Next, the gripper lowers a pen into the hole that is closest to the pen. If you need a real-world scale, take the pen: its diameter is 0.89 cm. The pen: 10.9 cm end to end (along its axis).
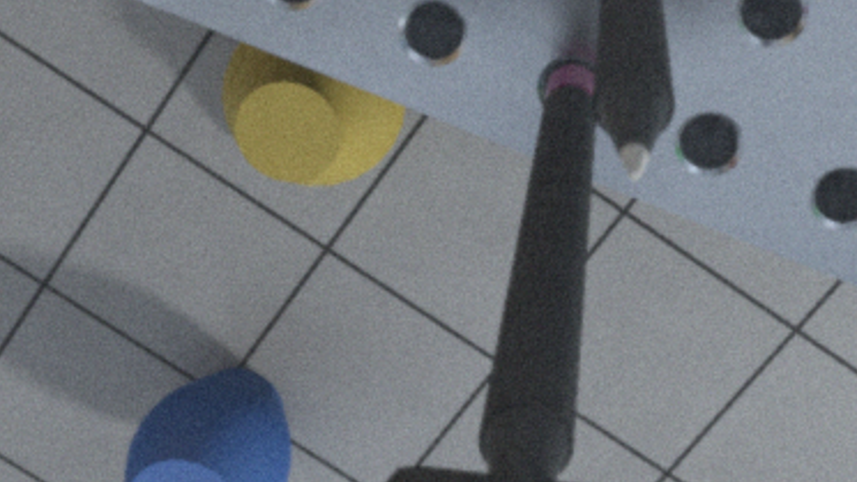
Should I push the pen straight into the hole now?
Not yet. Shift the pen 0.6 mm away from the camera. Then guide it straight in.
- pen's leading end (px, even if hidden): [573, 87]
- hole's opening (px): [572, 88]
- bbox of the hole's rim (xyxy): [542, 60, 602, 116]
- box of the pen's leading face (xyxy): [553, 68, 593, 105]
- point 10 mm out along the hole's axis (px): [569, 110]
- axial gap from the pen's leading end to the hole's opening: 0.5 mm
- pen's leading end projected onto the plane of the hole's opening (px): [573, 86]
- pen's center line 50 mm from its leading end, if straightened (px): [554, 223]
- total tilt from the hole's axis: 1°
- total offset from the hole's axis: 0.6 mm
